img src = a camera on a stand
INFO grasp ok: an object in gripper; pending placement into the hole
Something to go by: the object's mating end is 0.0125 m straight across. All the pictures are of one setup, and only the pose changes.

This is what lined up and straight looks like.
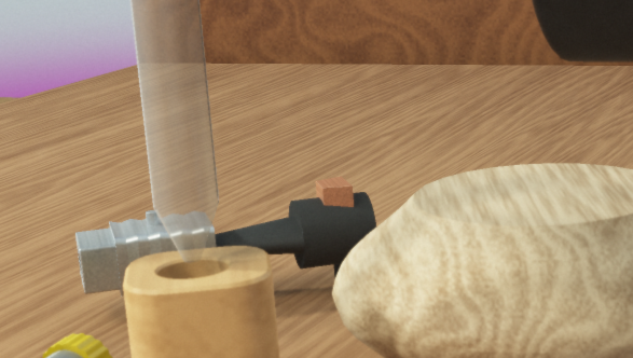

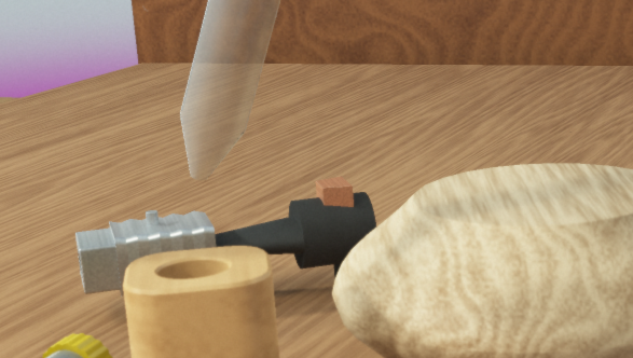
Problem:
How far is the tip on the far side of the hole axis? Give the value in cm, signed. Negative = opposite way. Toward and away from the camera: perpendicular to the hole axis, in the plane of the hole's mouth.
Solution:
-0.16
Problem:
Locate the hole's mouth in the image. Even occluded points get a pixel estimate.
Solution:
[193, 267]
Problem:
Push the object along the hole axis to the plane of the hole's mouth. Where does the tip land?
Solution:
[207, 268]

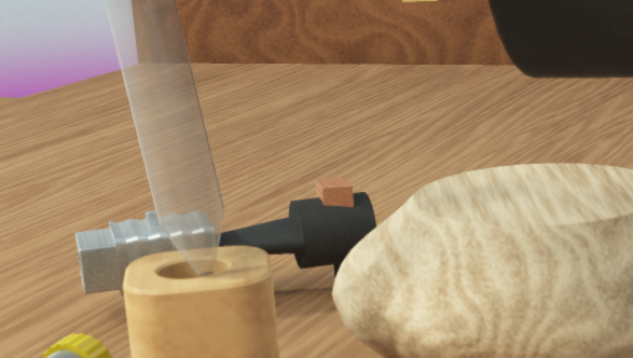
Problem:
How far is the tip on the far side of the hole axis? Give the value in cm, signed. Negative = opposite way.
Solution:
-0.66
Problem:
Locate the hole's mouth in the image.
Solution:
[193, 267]
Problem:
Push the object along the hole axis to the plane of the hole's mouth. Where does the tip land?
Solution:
[206, 275]

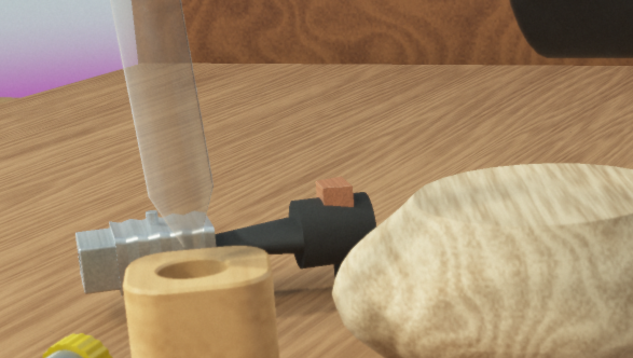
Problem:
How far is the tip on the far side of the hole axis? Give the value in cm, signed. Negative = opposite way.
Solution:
+0.17
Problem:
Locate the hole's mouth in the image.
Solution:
[193, 267]
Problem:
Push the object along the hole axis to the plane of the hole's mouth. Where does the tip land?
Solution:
[193, 265]
